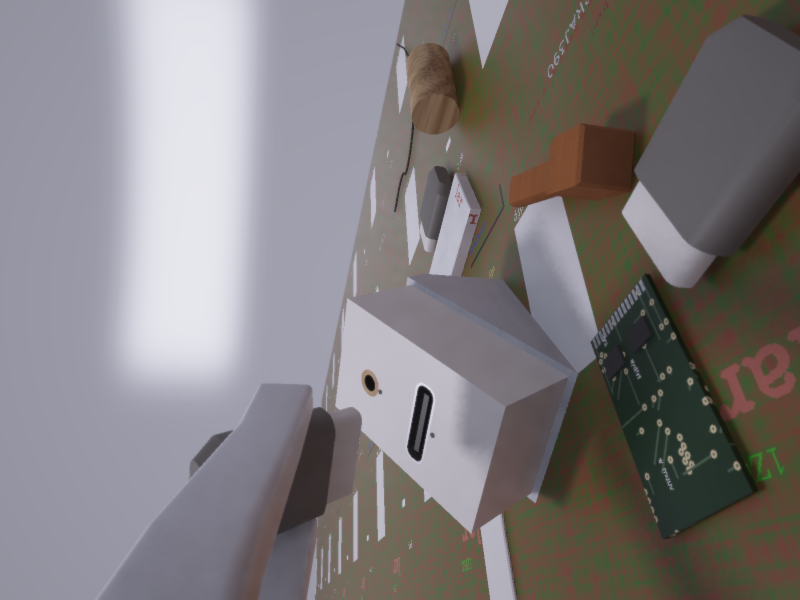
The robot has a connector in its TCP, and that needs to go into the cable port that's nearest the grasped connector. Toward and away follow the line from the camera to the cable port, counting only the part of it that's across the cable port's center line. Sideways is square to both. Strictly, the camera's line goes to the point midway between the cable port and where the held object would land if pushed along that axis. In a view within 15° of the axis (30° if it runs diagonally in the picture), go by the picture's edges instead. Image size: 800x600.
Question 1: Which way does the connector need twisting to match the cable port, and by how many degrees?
Clockwise, 5°
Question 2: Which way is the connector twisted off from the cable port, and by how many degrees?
Counterclockwise, 5°
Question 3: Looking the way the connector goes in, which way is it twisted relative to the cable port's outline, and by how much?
Counterclockwise, 5°
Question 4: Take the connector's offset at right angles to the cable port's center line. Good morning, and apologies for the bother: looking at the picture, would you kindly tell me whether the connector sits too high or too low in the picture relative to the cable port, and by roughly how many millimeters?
Too high, by 1.0 mm
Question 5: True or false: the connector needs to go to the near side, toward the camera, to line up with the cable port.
False
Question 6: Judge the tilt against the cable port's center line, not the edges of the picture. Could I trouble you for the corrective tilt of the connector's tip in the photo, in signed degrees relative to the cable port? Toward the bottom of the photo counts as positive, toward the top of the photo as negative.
-3°
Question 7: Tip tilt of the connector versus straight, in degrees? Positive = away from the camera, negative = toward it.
+4°
